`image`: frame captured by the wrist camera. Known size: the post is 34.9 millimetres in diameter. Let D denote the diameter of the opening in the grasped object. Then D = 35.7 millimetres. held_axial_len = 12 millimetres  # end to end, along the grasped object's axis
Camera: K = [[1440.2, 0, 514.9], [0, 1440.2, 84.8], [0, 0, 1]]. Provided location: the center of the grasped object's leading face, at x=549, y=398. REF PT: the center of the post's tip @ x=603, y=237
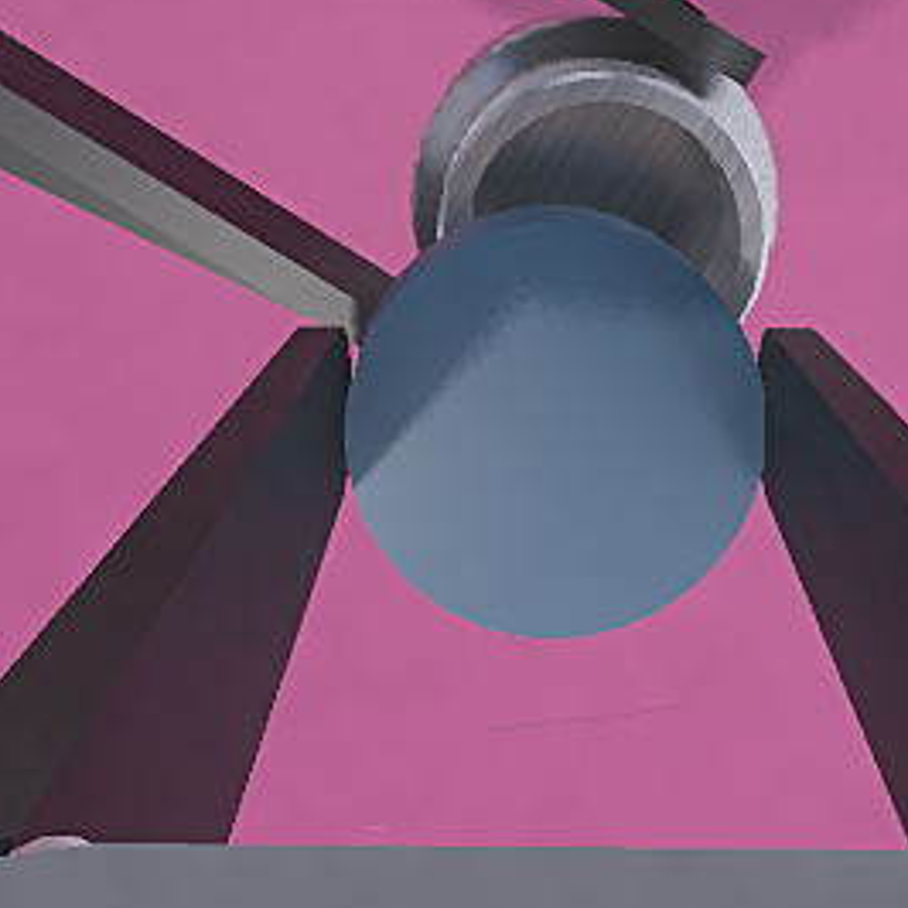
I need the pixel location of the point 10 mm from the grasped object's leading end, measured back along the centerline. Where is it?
x=555, y=426
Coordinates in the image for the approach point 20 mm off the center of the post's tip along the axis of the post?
x=614, y=282
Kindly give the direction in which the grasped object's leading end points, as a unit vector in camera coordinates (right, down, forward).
[-0.04, -0.05, 1.00]
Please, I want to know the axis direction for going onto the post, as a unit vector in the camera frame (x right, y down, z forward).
[0.01, -0.10, 1.00]
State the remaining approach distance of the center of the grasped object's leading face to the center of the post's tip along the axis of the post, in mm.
Hard to tell when looking along the axis: roughly 0 to 15 mm. A look from the side would help.
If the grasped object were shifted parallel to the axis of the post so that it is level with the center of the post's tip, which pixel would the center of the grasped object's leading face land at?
x=548, y=390
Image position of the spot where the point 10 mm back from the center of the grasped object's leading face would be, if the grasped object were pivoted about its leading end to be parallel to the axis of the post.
x=550, y=431
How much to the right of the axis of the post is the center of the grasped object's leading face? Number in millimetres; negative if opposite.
-5.7
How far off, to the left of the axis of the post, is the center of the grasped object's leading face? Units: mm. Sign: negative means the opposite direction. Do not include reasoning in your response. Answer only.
5.7
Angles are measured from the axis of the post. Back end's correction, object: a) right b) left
b
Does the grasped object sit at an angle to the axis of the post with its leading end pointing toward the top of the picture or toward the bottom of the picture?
Down
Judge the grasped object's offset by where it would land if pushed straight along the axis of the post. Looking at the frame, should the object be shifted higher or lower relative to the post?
Higher
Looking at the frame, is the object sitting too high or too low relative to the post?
Too low
